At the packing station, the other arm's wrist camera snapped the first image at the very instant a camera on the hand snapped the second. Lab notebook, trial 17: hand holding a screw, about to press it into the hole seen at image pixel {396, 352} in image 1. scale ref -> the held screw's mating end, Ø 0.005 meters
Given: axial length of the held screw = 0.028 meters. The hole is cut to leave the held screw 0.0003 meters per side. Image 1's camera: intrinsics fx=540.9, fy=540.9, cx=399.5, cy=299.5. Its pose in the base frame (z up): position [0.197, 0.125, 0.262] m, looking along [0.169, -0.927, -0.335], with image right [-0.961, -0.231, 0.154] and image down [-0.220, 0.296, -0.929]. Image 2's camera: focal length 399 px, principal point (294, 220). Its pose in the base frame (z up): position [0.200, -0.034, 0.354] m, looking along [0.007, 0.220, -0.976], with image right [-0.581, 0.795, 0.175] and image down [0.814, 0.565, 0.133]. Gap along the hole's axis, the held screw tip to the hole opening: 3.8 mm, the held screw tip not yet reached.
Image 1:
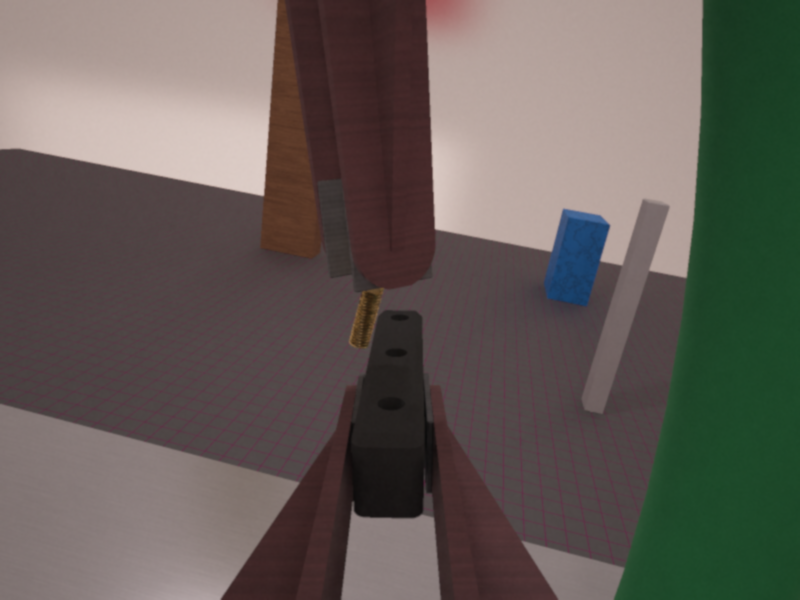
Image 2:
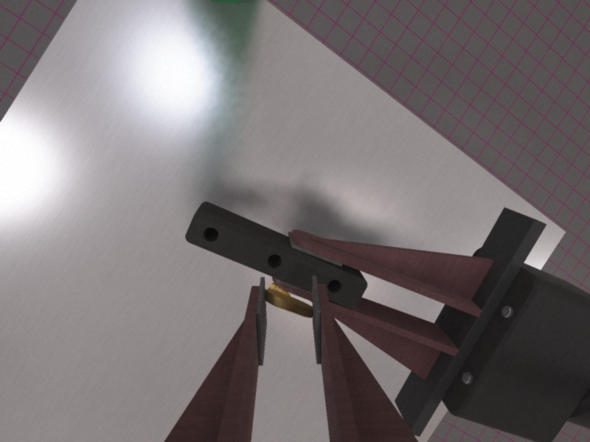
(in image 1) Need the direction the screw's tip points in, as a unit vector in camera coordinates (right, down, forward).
[-0.25, 0.88, 0.39]
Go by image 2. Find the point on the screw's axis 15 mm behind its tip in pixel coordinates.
(283, 298)
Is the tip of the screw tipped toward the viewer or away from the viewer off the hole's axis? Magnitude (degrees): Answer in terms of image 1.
7 deg away
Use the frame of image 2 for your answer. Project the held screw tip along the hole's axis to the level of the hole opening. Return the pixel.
(274, 284)
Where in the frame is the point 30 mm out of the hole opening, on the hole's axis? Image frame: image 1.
(396, 235)
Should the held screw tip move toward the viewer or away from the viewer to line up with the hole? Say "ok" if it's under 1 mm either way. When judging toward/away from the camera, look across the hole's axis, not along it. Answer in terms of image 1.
away
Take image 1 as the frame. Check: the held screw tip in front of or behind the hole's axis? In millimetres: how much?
3.2 mm in front
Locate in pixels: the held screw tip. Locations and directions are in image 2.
(274, 288)
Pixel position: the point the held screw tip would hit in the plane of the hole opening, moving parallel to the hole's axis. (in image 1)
(359, 358)
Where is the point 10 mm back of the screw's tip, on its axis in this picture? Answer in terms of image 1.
(368, 307)
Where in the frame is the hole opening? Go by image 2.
(274, 261)
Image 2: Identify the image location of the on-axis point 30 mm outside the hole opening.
(277, 295)
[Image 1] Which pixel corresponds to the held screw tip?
(358, 343)
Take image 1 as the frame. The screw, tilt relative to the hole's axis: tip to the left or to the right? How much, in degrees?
14 deg left
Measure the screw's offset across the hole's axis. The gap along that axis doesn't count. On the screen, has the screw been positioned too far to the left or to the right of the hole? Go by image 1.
It has been positioned too far to the left.
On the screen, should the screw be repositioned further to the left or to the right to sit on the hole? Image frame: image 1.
It should be repositioned further to the right.
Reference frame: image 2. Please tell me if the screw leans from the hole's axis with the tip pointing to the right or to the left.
left
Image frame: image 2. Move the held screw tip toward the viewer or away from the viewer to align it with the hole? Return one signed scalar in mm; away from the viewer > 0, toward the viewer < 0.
-9.7
